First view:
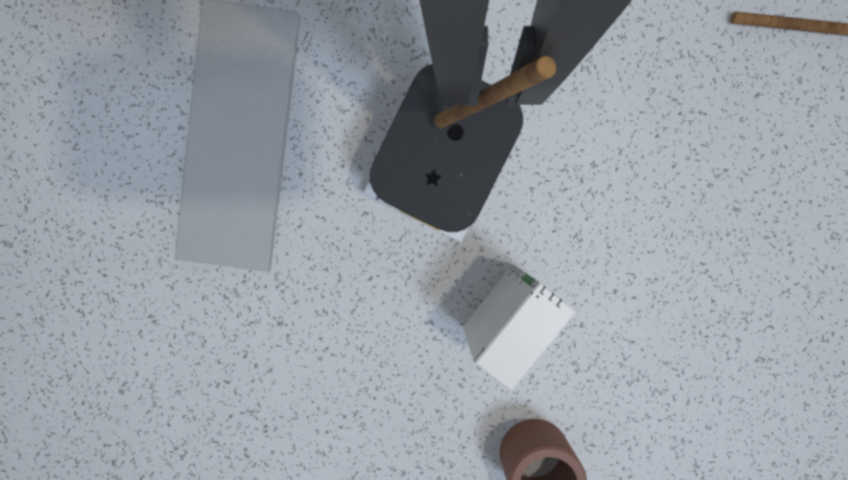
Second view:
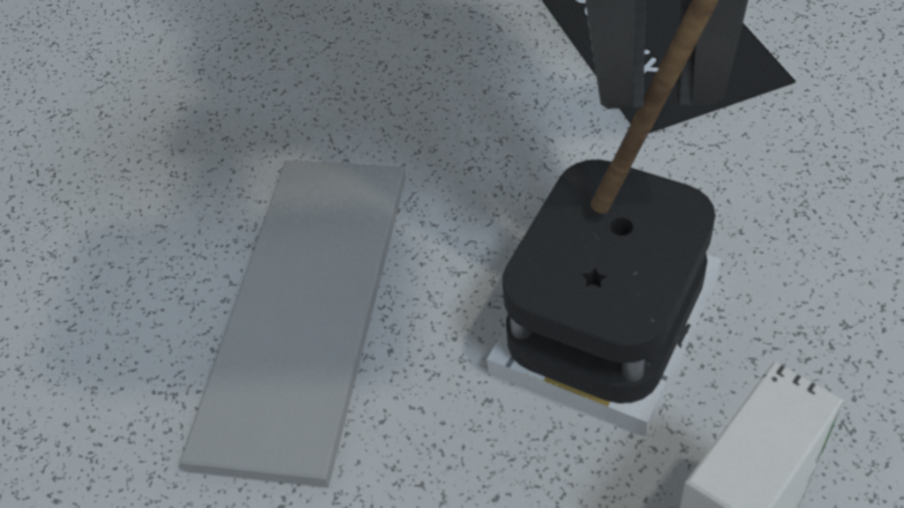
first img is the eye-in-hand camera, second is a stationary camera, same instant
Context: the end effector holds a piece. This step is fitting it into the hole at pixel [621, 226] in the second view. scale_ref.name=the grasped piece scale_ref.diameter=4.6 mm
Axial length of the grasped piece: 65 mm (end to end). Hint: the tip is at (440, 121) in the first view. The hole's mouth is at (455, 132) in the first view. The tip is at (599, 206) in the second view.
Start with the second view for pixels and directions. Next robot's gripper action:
Tilt the piece's back end 18° to the left and 3° nearer to the camera, pivoting on its tip. Move the piece 5.5 mm to the right and 2.5 mm nearer to the camera. Then guide it straight in.
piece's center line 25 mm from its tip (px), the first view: (470, 105)
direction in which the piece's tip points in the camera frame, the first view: [-0.31, -0.05, 0.95]
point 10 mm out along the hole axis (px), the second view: (623, 199)
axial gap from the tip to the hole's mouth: 4.3 mm
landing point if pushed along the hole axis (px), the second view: (599, 218)
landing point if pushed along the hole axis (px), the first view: (440, 123)
